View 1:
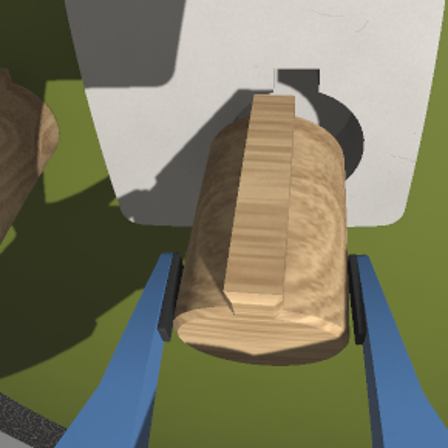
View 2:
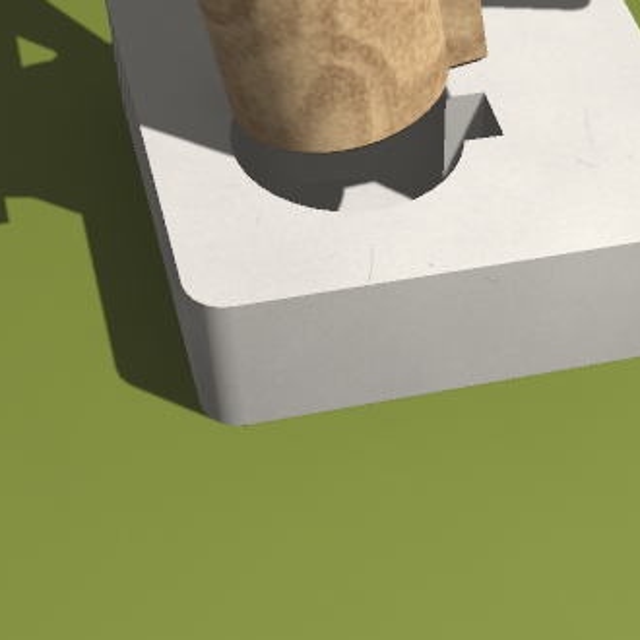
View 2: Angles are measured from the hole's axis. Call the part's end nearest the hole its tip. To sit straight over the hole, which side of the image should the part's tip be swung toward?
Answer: Left
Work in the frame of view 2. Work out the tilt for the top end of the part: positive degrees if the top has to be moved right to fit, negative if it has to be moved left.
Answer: +10°
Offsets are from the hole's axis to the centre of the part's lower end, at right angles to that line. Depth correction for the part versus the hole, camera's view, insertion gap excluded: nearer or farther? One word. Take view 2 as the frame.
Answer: nearer
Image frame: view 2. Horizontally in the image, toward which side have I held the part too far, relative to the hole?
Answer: The left.
